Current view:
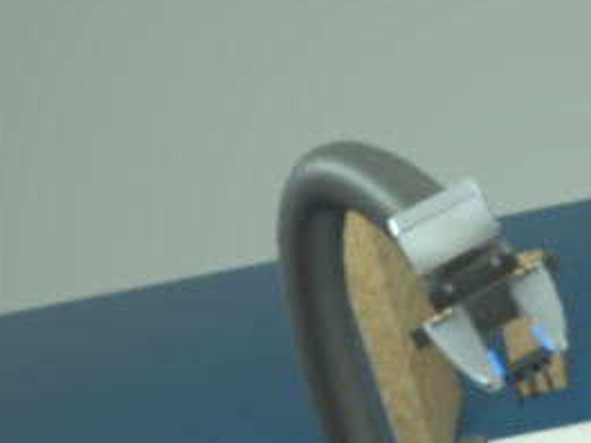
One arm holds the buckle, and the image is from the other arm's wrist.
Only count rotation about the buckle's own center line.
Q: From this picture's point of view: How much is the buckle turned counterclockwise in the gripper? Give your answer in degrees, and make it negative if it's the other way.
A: 2
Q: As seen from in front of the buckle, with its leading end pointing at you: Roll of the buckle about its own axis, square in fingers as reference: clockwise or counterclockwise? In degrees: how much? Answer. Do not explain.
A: 2° counterclockwise
